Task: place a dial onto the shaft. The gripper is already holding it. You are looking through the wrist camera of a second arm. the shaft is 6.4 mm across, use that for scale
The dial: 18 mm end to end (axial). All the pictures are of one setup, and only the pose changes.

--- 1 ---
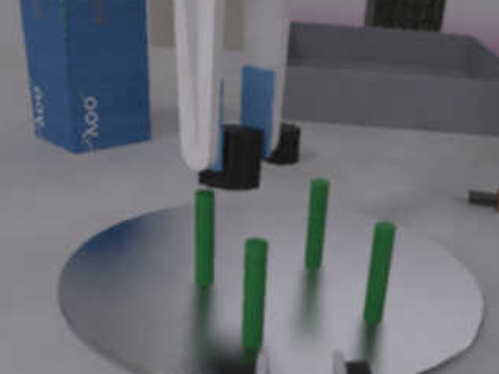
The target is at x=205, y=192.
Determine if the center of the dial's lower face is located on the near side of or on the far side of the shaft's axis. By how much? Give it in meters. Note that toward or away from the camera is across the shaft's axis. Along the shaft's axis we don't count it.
far side, 0.0048 m
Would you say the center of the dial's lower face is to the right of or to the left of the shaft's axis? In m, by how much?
right, 0.0077 m
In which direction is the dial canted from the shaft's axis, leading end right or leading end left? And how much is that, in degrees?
left, 2°
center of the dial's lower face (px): x=229, y=184

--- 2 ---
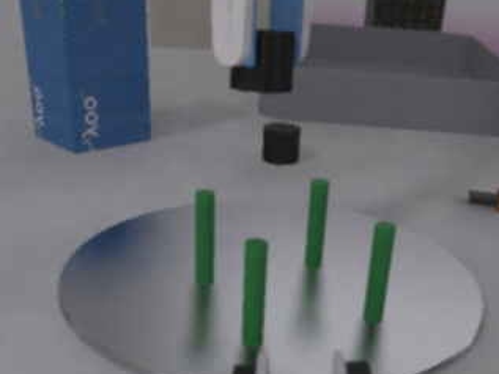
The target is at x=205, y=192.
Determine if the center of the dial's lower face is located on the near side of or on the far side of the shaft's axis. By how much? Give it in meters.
far side, 0.0166 m
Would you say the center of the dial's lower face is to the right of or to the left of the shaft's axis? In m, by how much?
right, 0.0171 m
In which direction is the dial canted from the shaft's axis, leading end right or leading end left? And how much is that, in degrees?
0°
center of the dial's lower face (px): x=260, y=89

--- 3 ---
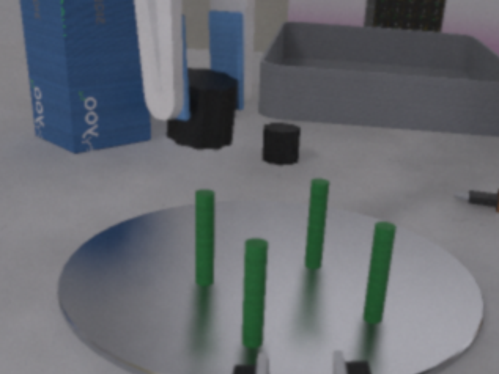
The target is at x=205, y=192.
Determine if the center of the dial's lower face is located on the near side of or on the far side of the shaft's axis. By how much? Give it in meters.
near side, 0.0014 m
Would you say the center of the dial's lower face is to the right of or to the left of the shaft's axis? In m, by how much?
left, 0.0016 m
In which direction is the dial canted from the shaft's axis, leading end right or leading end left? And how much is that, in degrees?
left, 4°
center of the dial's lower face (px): x=199, y=136

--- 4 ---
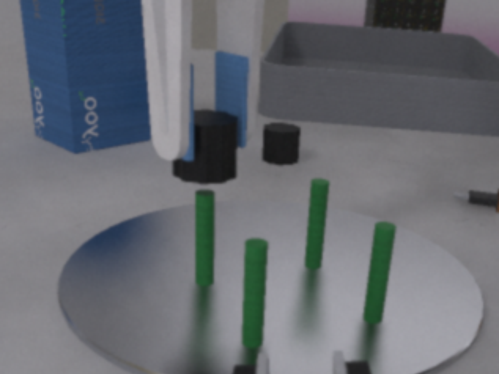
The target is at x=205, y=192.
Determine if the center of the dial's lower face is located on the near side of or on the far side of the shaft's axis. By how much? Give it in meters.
0.0000 m
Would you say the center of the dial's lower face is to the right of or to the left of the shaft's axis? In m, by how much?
0.0000 m
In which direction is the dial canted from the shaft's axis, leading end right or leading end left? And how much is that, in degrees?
0°
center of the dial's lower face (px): x=205, y=173

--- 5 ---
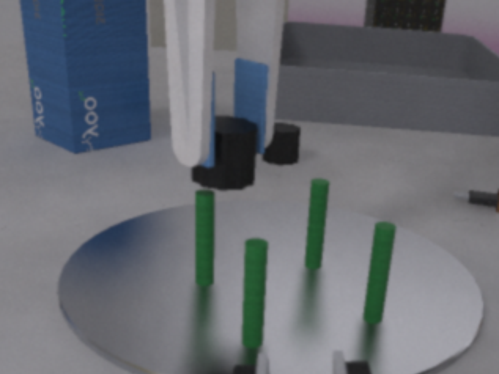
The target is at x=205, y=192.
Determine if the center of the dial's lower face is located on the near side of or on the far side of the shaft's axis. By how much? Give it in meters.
far side, 0.0013 m
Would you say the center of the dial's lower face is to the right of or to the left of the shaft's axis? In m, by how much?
right, 0.0057 m
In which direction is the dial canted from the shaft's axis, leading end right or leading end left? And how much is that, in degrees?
left, 1°
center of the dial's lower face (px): x=223, y=179

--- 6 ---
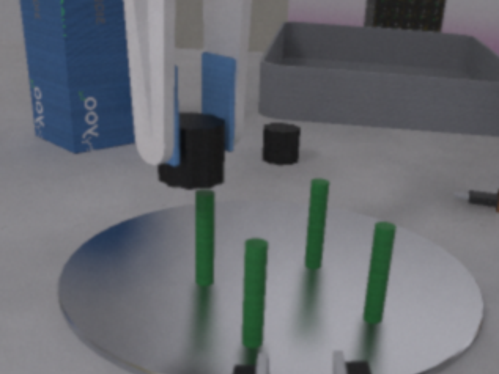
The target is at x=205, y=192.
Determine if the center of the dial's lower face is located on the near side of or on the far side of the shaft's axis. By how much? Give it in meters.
near side, 0.0066 m
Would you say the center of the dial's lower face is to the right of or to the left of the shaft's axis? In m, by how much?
left, 0.0041 m
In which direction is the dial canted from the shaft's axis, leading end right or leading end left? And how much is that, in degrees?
0°
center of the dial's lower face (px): x=191, y=178

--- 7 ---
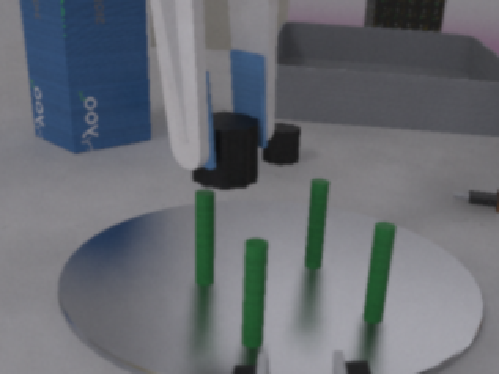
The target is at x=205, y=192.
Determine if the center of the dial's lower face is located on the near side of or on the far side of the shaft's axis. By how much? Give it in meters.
near side, 0.0061 m
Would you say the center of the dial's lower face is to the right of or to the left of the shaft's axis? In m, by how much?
right, 0.0063 m
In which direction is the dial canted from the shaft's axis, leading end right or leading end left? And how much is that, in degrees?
right, 1°
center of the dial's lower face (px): x=225, y=178

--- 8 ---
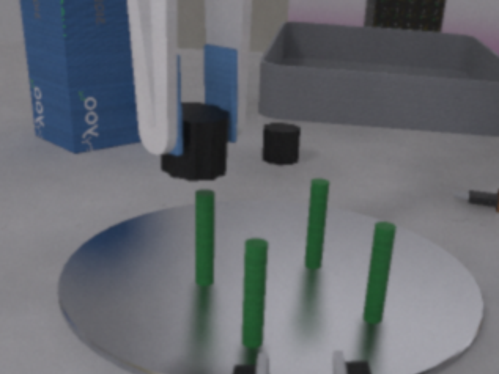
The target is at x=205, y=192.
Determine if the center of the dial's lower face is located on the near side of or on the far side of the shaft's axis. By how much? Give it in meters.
near side, 0.0028 m
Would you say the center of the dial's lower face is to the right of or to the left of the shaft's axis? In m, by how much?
left, 0.0034 m
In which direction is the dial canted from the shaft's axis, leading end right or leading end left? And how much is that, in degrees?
left, 2°
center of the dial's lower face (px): x=194, y=168
